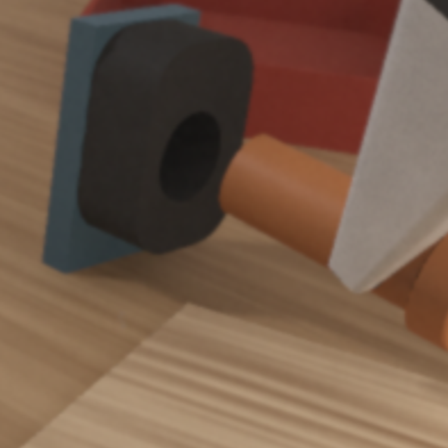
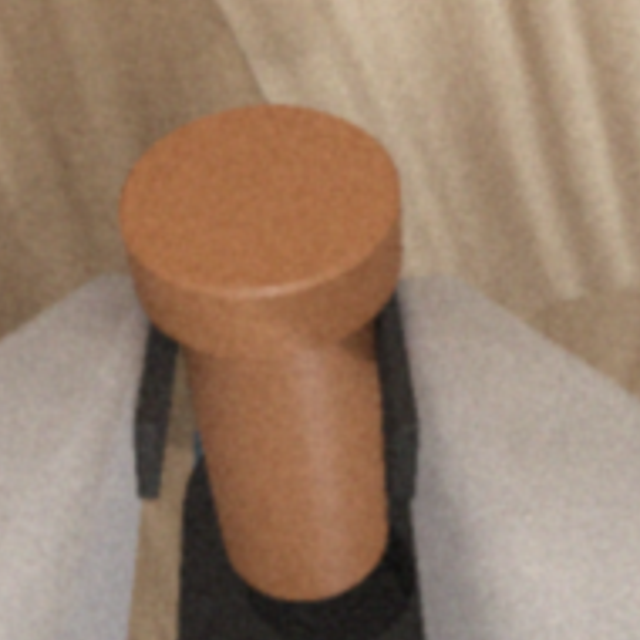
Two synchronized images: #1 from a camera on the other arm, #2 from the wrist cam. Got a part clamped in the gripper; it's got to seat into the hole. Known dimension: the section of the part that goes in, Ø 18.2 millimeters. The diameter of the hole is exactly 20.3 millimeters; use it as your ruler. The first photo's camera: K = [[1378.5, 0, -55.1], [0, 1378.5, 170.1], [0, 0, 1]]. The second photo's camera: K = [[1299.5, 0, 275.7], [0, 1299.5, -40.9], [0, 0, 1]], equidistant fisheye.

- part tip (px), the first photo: (247, 174)
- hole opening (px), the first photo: (190, 157)
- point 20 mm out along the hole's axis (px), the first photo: (267, 186)
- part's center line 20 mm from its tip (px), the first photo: (329, 217)
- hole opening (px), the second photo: (330, 575)
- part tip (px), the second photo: (305, 531)
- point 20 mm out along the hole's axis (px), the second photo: (331, 505)
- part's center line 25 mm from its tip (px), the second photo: (286, 396)
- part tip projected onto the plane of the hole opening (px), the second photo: (306, 574)
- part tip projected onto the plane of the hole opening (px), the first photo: (198, 156)
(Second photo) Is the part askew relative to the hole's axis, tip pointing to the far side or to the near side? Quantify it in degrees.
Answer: 8° to the near side
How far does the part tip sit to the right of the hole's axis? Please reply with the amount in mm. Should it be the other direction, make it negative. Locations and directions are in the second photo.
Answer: -2.8
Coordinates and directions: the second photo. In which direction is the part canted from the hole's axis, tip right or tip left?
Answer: right
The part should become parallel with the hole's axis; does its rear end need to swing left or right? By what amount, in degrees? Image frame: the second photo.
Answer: 4° right
